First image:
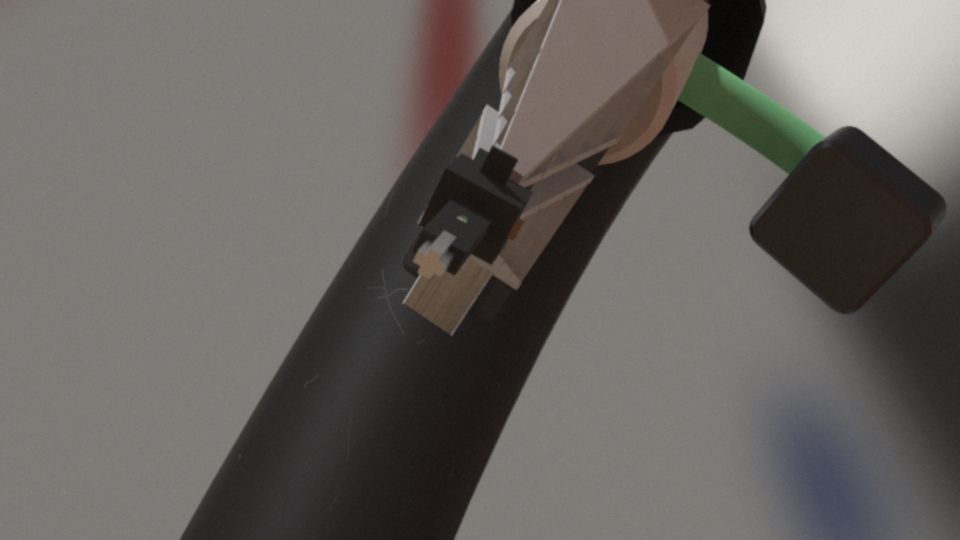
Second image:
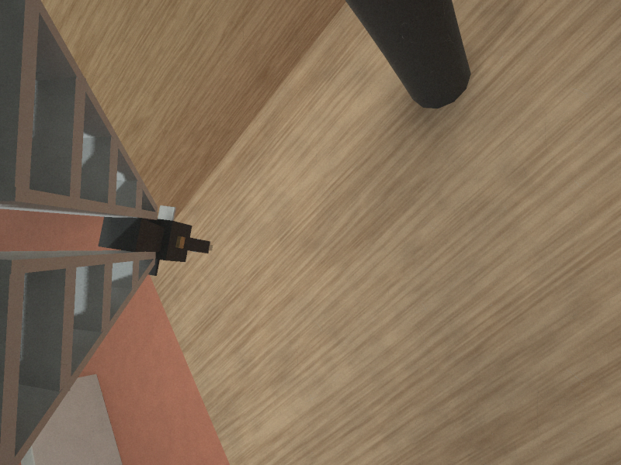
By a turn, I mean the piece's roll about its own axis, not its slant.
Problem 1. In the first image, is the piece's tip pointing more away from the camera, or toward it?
toward
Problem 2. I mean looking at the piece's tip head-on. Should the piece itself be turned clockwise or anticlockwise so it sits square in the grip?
clockwise
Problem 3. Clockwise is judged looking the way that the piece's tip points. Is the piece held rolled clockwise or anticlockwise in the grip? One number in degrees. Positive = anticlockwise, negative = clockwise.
-5
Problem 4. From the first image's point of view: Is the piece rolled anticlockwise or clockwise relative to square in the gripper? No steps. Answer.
anticlockwise
